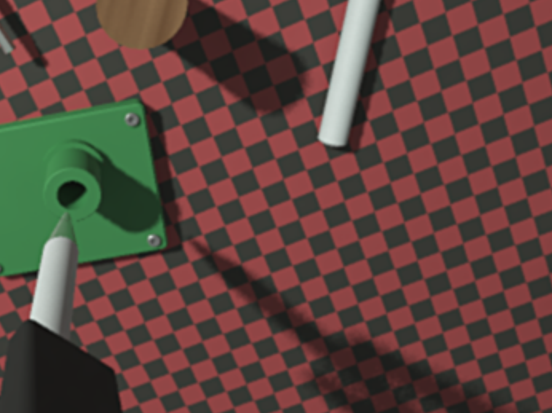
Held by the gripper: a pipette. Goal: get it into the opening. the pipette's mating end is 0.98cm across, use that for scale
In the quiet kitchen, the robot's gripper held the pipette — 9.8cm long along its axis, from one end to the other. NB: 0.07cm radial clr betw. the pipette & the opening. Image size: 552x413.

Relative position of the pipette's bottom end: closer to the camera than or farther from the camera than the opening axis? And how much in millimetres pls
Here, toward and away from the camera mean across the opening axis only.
Farther, 0.1 mm

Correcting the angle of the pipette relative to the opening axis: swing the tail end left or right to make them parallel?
Right

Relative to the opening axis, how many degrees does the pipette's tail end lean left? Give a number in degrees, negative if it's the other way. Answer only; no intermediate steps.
3.2

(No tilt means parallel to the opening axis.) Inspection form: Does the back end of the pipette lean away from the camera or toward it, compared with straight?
The back end leans 5.5° away from the camera.
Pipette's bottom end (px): (67, 214)
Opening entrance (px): (72, 195)
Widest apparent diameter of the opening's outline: 32 px
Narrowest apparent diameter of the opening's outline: 29 px
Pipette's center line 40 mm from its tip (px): (54, 295)
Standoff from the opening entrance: 14.8 mm
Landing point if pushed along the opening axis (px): (67, 195)
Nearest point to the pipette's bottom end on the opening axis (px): (71, 214)
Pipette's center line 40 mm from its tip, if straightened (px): (63, 283)
